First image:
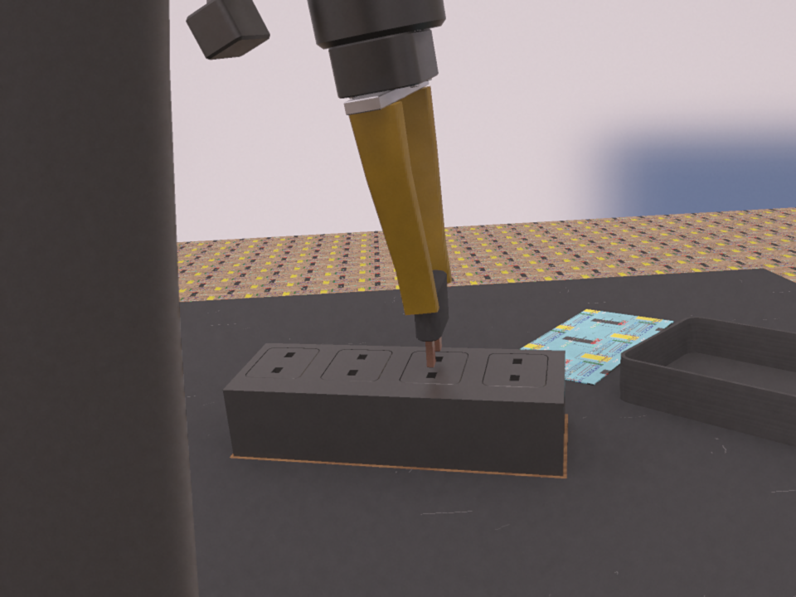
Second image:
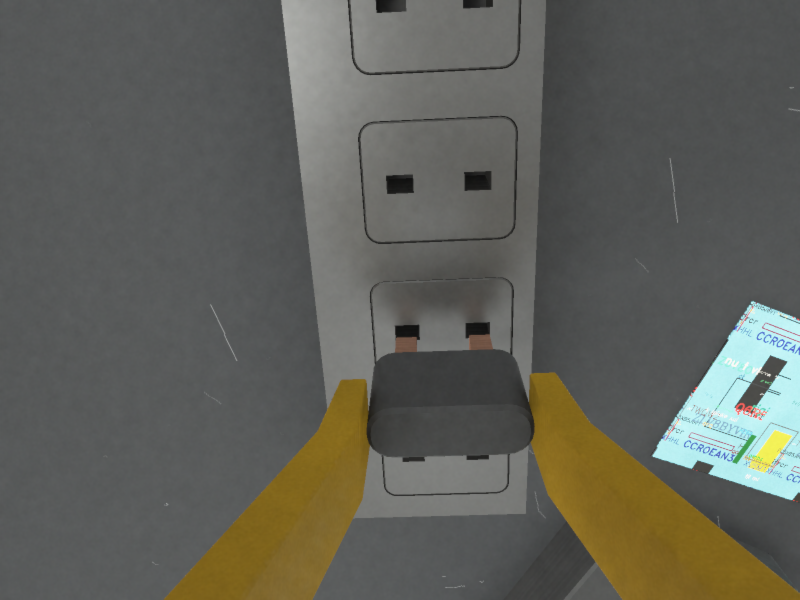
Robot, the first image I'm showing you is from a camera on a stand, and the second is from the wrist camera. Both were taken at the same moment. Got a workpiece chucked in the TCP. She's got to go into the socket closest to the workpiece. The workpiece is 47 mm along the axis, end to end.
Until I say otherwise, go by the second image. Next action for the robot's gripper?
It's lined up and straight, so push it straight in.
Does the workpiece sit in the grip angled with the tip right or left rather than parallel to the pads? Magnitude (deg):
0°
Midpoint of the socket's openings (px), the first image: (434, 366)
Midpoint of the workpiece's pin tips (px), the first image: (434, 357)
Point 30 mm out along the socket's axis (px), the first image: (432, 319)
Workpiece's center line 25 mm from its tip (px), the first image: (432, 317)
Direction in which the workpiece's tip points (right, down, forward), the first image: [0.07, 0.94, 0.34]
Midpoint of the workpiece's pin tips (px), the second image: (442, 341)
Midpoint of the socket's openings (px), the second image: (442, 331)
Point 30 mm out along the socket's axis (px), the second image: (446, 381)
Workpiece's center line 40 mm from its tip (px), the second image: (449, 416)
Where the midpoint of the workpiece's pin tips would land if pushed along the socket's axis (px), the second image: (441, 332)
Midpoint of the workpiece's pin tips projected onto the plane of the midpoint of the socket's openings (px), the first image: (435, 367)
